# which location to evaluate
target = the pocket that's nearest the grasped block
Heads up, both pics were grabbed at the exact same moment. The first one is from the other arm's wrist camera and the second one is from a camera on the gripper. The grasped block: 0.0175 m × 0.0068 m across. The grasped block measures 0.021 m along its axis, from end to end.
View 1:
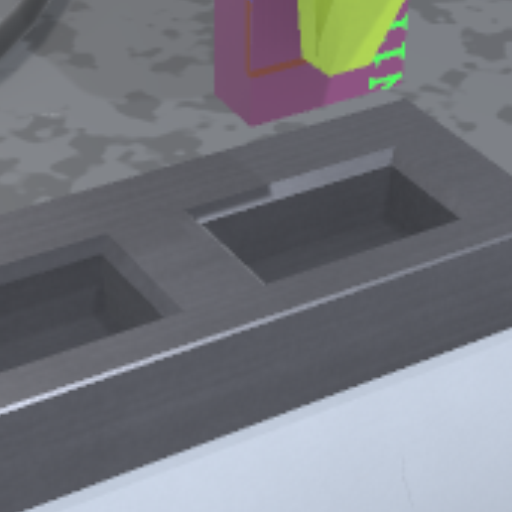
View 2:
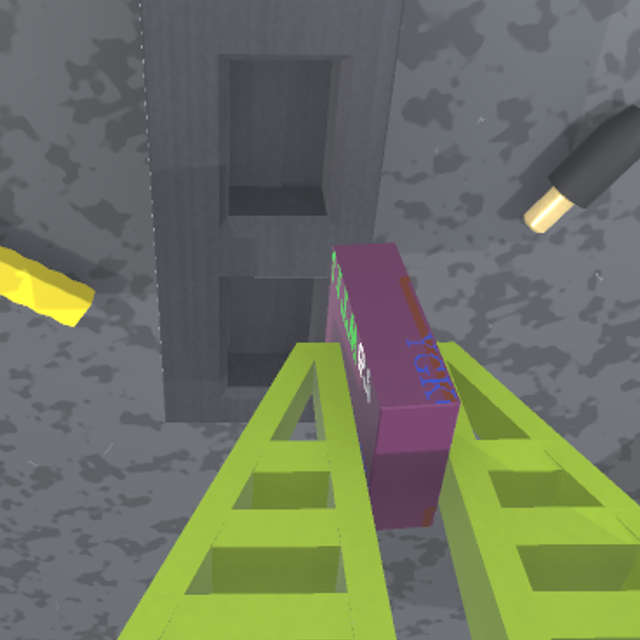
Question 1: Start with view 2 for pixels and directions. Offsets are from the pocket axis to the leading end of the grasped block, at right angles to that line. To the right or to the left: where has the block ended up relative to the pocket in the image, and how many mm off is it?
To the right, 6.1 mm
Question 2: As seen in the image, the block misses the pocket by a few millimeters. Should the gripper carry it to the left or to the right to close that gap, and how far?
To the left, 6.1 mm
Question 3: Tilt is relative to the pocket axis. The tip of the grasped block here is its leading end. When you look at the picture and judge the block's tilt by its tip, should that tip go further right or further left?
The tip should go further right.
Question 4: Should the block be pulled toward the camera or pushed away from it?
pulled
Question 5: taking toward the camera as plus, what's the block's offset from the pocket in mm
-9.3 mm
